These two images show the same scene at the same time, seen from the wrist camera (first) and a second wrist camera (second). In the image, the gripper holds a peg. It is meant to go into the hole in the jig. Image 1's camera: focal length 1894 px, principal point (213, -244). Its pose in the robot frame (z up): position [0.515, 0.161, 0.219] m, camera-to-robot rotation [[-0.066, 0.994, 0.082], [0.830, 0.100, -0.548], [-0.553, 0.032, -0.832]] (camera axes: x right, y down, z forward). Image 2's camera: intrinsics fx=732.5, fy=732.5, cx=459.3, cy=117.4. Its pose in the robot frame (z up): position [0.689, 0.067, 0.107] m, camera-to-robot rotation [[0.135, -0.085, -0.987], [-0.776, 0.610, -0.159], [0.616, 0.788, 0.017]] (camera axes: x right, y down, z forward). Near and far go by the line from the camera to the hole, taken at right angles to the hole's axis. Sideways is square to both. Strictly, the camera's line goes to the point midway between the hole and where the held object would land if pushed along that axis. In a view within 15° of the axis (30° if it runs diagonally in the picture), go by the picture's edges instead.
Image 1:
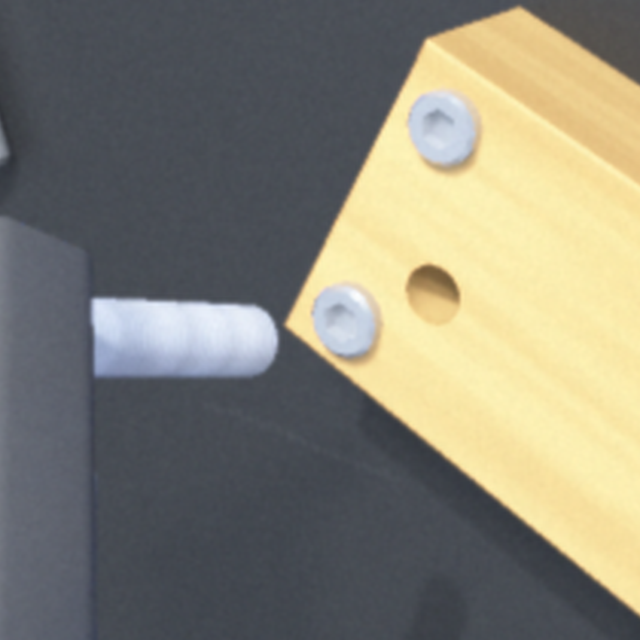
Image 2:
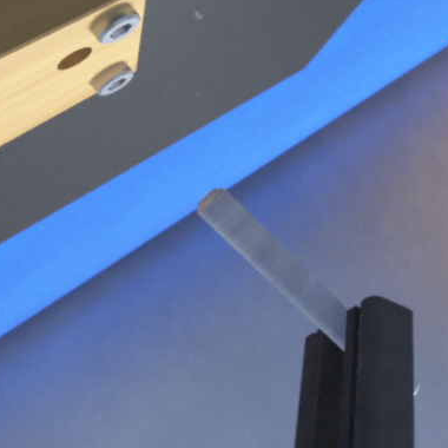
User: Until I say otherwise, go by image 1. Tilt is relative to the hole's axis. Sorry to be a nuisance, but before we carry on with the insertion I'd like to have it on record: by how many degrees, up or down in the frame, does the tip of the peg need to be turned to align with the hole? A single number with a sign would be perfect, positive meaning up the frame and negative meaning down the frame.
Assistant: +16°

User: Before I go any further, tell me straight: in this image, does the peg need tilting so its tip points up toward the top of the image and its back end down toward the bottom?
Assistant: Yes
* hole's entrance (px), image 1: (433, 294)
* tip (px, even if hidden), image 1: (254, 340)
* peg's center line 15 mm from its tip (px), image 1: (137, 338)
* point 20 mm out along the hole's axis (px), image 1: (320, 360)
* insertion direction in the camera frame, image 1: [0.55, -0.03, 0.83]
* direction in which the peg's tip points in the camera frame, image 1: [0.58, 0.25, 0.77]
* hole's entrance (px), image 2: (74, 58)
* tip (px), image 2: (206, 196)
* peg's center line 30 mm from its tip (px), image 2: (338, 323)
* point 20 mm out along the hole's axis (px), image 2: (160, 166)
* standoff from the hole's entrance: 27 mm
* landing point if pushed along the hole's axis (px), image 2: (94, 54)
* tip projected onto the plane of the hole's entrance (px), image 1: (416, 253)

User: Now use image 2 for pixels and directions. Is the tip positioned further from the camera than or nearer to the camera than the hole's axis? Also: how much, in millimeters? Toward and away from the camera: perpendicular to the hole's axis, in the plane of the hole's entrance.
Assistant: further, 3 mm

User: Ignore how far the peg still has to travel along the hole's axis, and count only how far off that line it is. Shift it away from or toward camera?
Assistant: Toward
